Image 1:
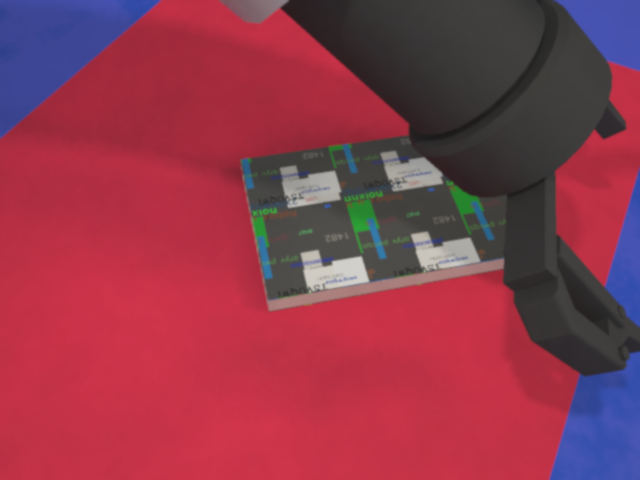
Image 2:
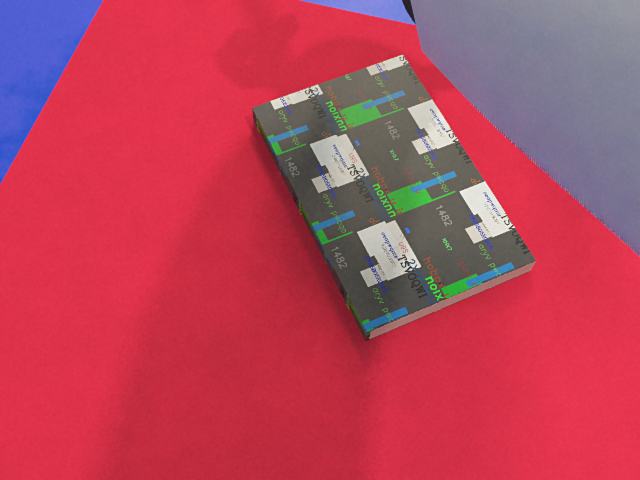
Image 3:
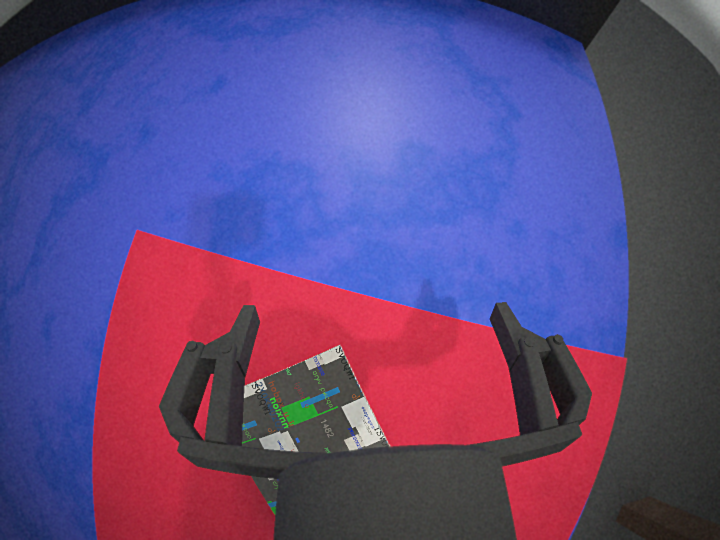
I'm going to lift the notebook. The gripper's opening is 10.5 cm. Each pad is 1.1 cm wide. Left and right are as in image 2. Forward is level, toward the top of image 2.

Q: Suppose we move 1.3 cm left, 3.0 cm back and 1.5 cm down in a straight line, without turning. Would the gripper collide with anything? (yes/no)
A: no
